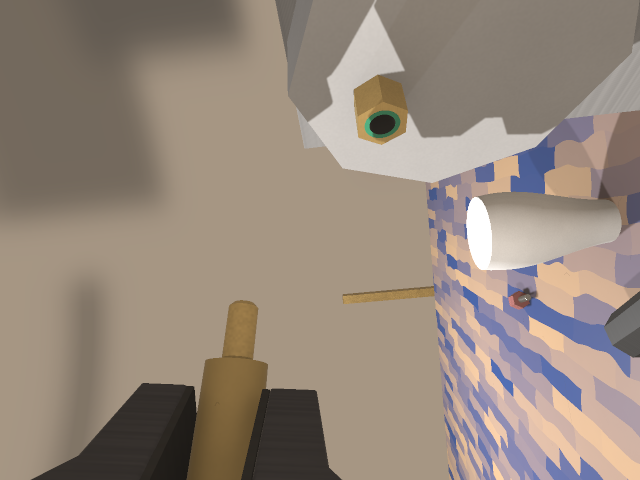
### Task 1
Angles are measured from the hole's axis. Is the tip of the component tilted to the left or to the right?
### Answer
The tip is tilted to the right.

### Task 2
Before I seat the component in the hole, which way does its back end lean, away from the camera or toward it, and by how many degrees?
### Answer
Away from the camera, by 5 degrees.

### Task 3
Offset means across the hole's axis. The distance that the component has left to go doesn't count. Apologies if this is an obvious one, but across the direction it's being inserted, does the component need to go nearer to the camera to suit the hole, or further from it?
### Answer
nearer

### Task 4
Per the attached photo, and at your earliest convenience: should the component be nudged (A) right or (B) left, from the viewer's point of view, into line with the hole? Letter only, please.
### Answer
A
